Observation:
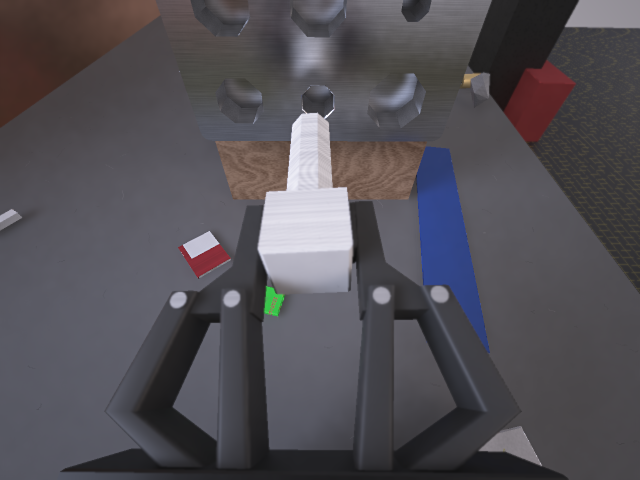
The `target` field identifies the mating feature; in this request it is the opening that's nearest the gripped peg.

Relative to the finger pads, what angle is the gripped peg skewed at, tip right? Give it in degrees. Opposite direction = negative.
-1

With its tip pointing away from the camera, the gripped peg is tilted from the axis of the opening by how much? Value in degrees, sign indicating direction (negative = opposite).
-1

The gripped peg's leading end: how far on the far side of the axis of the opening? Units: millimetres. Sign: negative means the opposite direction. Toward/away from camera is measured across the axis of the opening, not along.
0
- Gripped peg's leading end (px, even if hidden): (311, 129)
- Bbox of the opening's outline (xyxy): [302, 85, 334, 118]
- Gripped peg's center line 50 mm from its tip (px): (310, 205)
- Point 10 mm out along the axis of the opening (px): (318, 111)
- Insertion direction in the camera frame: [-0.01, -0.77, 0.63]
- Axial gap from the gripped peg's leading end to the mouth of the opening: 27 mm
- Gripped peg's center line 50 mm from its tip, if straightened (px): (309, 203)
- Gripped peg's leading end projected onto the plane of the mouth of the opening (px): (311, 103)
